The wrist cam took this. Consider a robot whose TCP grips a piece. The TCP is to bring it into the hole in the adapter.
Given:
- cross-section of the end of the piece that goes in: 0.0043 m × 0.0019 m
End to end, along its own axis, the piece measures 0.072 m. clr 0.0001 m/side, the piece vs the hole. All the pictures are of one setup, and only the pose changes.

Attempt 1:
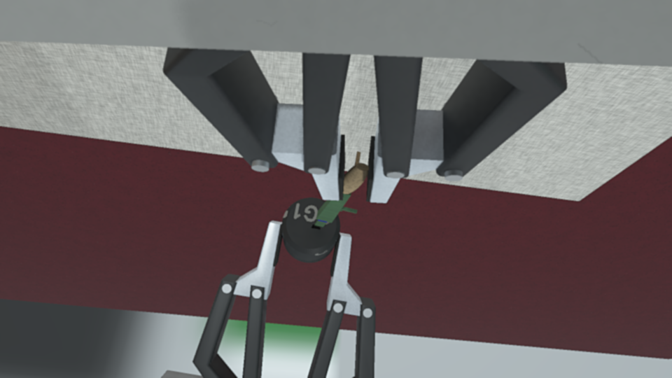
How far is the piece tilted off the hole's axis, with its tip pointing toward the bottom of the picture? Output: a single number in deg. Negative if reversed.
0

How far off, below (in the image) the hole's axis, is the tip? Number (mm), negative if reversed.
0

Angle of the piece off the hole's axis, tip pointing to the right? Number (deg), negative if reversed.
-8

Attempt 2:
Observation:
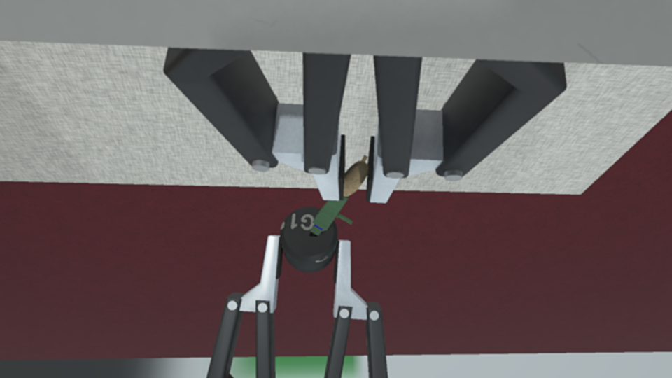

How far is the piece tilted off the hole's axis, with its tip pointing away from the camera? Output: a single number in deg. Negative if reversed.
0

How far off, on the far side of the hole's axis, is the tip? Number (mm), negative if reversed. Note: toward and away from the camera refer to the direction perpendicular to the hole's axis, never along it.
-1

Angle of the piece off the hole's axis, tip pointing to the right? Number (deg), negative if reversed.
-13

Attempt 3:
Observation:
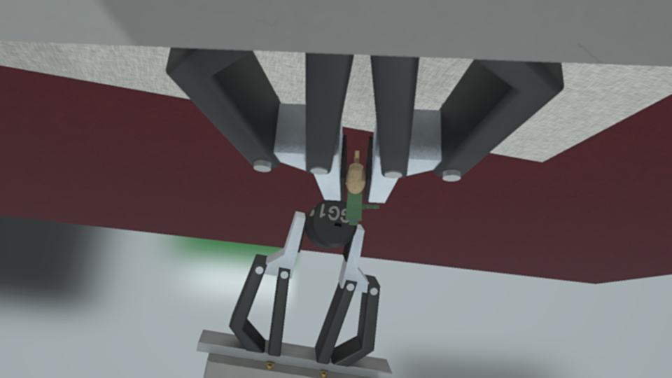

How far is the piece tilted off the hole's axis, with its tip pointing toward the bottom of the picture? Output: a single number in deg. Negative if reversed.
10

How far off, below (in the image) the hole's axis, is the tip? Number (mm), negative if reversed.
3

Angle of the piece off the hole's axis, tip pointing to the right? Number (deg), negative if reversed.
12

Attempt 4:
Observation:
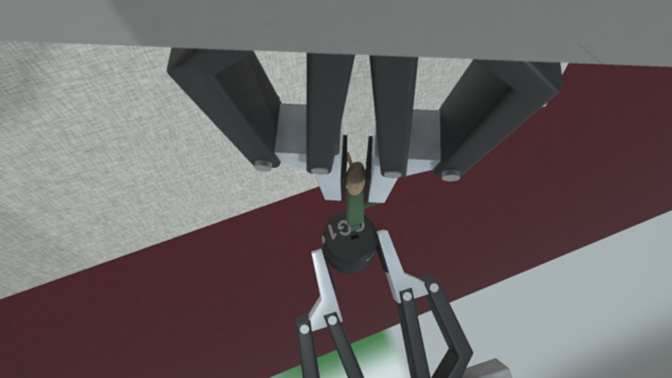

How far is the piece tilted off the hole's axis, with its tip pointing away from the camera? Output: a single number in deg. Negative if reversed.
0

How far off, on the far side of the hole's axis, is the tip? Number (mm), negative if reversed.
0

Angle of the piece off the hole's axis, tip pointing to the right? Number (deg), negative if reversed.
0

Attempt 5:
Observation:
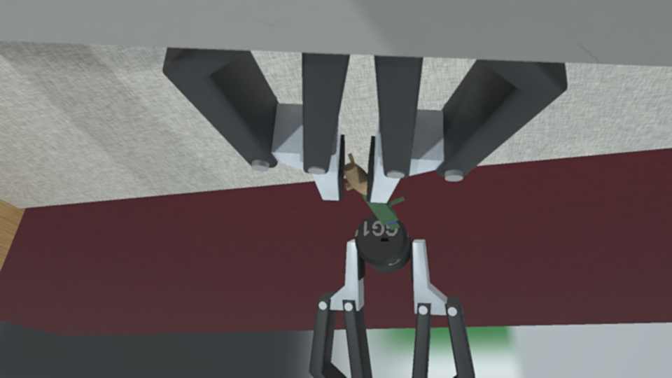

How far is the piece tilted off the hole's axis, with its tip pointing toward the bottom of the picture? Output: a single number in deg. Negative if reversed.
2

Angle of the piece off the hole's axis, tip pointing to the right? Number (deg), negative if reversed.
3

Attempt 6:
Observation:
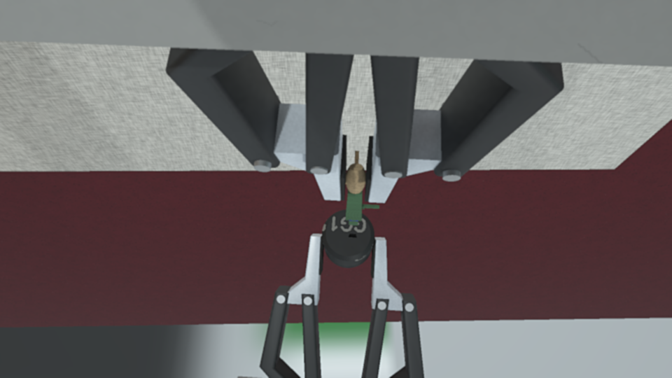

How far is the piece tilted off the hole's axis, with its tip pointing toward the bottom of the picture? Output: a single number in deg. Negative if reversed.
0

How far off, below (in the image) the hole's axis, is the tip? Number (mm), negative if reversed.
0

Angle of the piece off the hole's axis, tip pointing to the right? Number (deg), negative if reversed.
0

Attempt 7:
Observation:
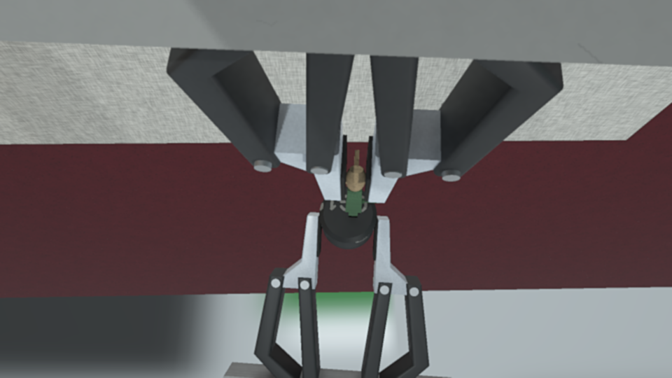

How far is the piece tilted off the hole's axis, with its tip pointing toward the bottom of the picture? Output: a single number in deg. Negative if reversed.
-1

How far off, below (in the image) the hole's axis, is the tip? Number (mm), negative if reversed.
0

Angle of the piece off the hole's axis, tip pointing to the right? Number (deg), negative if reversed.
0

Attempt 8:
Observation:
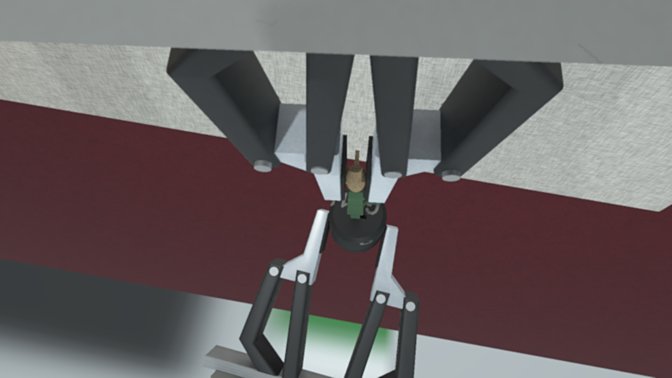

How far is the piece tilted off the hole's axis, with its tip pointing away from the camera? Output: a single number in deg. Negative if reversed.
3

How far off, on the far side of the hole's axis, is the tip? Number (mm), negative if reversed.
-1

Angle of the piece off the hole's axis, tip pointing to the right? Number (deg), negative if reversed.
0
